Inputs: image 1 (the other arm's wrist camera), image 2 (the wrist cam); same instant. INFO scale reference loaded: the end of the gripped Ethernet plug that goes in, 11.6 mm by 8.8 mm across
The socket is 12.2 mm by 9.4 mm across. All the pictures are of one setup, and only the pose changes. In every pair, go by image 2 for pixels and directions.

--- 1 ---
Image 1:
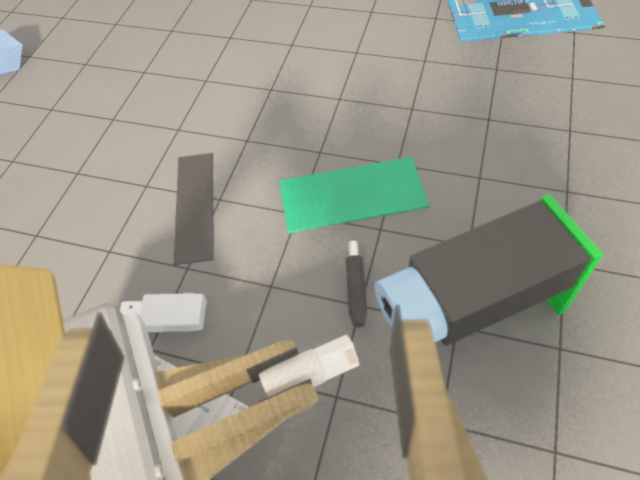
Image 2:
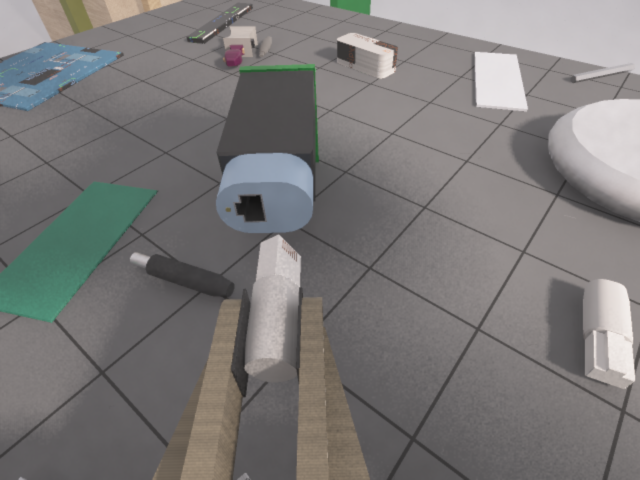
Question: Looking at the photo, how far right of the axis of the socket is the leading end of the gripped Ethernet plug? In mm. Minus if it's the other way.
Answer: 10.8
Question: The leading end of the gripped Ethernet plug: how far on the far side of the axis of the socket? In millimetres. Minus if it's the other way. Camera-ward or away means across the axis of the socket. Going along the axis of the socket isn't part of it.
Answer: -5.4
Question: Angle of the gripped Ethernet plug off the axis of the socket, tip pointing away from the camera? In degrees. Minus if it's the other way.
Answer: 0
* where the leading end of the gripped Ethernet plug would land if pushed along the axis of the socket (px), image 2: [285, 201]

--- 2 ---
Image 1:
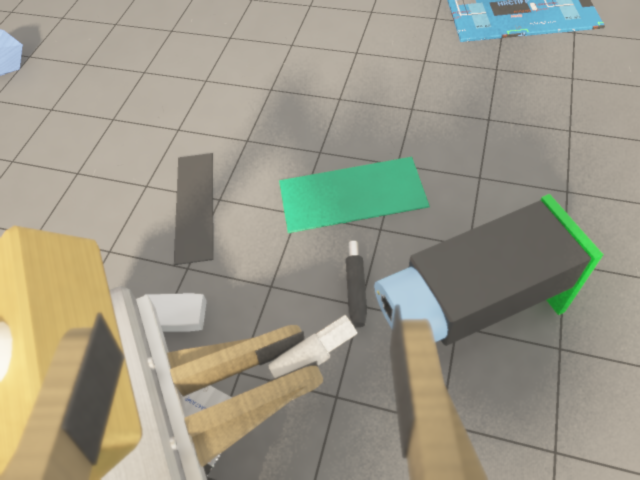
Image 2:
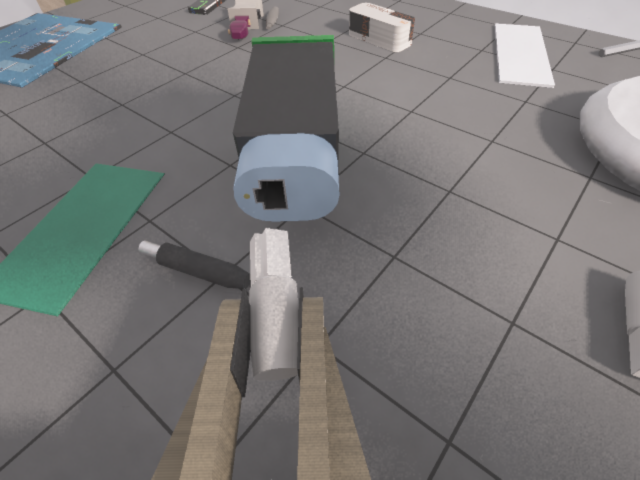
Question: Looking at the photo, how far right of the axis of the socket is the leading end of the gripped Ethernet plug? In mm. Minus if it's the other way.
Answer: 0.3
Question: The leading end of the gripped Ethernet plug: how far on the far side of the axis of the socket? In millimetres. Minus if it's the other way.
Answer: 1.9
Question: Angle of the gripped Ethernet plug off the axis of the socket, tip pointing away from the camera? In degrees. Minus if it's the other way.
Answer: -9
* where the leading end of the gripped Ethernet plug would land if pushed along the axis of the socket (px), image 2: [274, 199]
